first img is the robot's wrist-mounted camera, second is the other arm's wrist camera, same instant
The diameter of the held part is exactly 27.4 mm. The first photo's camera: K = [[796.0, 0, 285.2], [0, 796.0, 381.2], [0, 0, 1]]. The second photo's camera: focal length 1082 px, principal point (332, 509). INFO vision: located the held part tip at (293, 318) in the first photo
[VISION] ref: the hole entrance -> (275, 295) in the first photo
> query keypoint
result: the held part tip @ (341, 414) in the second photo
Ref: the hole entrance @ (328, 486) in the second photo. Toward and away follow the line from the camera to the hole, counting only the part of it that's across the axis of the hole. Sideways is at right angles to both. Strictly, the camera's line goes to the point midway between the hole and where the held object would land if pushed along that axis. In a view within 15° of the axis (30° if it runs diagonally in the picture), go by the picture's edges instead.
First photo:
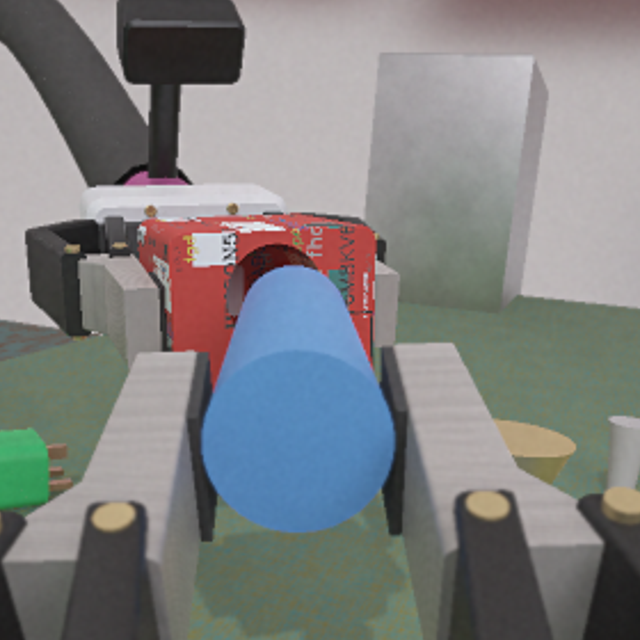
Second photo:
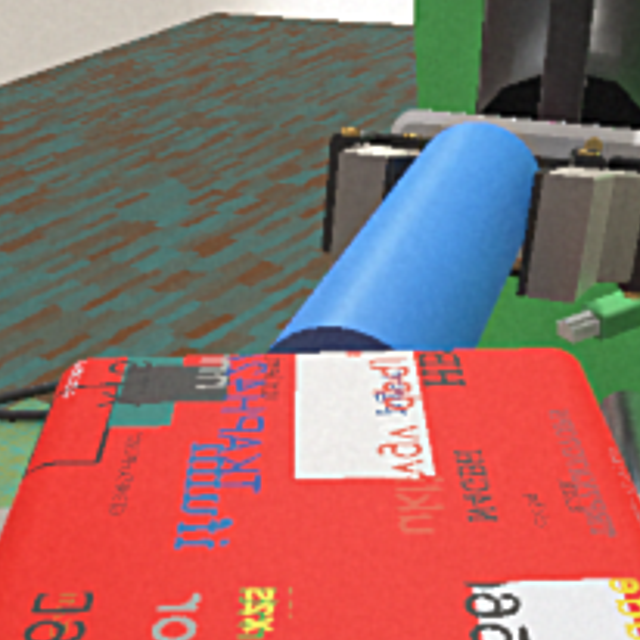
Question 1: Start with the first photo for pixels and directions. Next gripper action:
Tilt the held part's back end 9° up in the image and 17° farther from the camera, pivoting on its leading end. Shift the held part 3.4 mm up in the image and 0.6 mm farther from the camera. Then push it straight in.
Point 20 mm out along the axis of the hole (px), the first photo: (299, 306)
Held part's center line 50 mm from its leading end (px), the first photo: (295, 364)
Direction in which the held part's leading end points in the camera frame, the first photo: [0.00, -0.26, 0.97]
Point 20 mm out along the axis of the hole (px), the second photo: (325, 406)
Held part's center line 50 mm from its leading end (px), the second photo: (424, 275)
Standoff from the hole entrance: 22.2 mm
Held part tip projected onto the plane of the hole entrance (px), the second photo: (346, 503)
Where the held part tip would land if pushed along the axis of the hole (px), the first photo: (268, 304)
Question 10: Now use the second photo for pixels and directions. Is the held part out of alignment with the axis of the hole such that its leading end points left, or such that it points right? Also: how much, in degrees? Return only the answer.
Left, 19°
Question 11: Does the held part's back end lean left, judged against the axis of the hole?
No
